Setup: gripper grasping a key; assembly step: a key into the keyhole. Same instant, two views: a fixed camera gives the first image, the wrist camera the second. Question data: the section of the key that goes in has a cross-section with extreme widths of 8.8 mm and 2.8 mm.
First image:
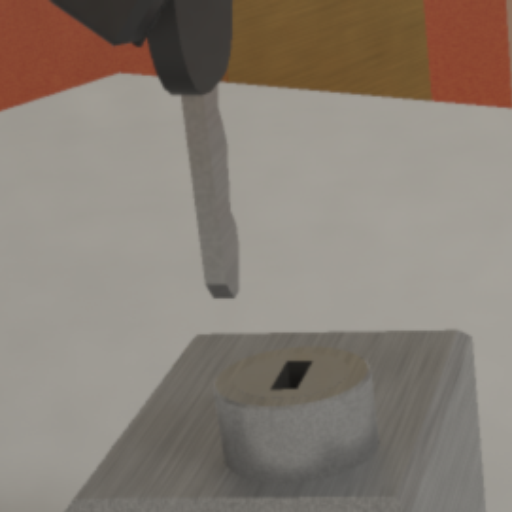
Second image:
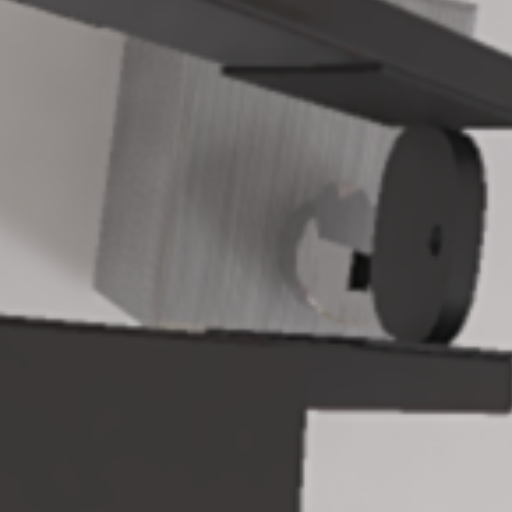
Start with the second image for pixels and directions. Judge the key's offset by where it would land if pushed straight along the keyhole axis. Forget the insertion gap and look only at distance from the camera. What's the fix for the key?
Move it away from the camera.
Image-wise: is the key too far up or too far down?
Too far up
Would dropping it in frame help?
Yes
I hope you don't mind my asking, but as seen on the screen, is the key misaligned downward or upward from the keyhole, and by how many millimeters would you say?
Upward, 6 mm
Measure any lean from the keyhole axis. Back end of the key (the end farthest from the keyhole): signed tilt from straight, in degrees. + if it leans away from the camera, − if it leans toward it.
2°
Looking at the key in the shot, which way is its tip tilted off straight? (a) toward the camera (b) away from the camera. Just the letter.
a
